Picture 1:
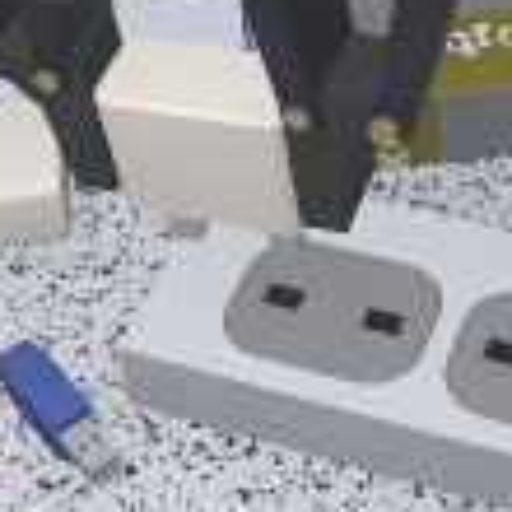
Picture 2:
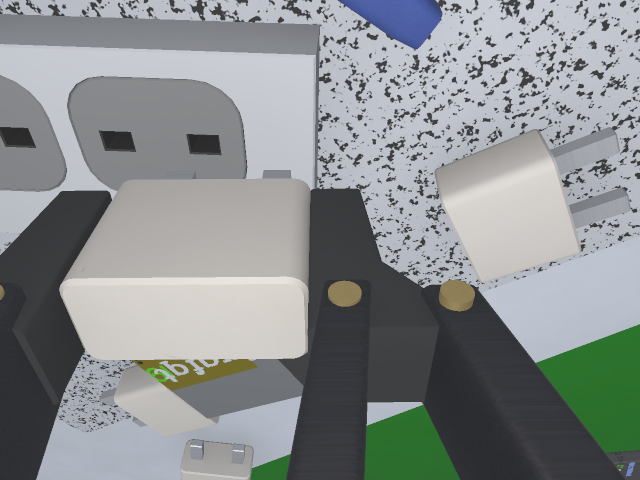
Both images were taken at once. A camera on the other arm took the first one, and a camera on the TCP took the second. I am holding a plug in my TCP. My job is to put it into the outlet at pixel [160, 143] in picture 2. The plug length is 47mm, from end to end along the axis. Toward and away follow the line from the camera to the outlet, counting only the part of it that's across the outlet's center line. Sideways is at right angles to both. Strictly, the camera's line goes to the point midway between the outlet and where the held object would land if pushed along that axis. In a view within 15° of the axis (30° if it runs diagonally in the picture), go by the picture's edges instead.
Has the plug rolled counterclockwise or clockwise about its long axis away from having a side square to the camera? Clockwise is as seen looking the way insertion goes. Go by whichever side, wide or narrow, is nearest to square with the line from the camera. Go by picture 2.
counterclockwise
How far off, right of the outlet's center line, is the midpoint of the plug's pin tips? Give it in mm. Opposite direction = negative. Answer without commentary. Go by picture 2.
18.0
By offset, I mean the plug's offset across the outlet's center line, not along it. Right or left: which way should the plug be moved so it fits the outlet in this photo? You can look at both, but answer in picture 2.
left
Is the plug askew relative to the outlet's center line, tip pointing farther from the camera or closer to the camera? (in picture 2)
farther
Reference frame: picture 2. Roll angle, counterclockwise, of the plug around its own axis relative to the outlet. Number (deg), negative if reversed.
1.5
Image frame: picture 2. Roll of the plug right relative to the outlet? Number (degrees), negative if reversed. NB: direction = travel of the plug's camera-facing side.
-1.5
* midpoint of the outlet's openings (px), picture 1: [333, 308]
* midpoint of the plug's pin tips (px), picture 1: [240, 242]
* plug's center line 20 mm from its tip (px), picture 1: [224, 176]
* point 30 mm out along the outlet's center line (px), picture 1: [327, 204]
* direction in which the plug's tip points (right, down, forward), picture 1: [0.09, 0.60, 0.79]
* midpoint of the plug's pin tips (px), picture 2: [230, 176]
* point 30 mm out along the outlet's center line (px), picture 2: [120, 219]
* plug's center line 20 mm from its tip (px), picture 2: [217, 226]
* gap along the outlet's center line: 12.7 mm
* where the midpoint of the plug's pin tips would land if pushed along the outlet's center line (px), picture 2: [239, 147]
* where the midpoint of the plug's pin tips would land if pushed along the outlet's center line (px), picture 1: [245, 284]
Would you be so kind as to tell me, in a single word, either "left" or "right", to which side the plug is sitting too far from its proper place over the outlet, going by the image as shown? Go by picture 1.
left
